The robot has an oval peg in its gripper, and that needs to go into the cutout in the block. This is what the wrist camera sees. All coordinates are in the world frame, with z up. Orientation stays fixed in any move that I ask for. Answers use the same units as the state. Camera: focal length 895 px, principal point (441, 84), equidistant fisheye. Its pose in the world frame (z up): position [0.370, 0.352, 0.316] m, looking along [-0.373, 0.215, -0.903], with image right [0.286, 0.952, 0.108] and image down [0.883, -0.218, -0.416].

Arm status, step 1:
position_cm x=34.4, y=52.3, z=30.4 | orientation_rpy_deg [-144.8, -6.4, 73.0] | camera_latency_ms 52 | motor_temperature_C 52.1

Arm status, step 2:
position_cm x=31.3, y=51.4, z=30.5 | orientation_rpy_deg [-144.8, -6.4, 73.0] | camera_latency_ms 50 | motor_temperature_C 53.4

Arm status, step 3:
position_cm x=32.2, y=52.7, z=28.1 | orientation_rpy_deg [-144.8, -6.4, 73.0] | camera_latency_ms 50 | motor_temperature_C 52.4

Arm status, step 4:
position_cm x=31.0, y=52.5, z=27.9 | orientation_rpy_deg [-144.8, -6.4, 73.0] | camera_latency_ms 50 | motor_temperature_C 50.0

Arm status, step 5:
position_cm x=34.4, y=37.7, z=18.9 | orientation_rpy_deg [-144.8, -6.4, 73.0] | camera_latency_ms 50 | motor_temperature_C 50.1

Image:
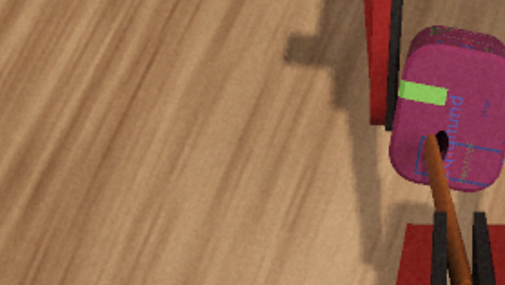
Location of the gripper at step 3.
x=32.2, y=52.7, z=28.1

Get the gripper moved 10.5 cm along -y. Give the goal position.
x=34.4, y=27.2, z=18.9

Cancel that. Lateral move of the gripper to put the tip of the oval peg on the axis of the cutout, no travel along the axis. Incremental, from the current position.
x=0.1, y=0.1, z=-0.1
